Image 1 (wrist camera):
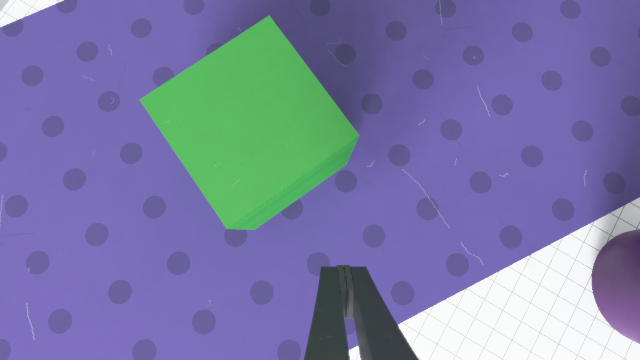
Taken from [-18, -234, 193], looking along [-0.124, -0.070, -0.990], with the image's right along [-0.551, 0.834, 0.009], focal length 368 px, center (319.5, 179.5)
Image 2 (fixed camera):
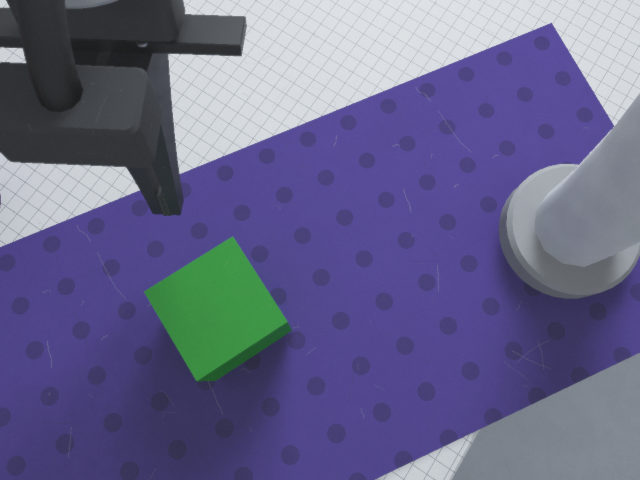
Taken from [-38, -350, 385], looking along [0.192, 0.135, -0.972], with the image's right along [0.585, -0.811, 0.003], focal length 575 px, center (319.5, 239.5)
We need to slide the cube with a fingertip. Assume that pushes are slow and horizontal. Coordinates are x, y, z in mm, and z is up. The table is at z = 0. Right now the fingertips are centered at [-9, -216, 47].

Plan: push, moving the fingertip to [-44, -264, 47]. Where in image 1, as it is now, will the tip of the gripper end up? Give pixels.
[291, 139]

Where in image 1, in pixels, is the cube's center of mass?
[260, 137]

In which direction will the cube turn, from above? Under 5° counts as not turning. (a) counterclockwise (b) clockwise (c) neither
a

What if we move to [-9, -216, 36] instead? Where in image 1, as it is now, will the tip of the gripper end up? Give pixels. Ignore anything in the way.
[341, 274]

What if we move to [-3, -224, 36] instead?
[317, 275]
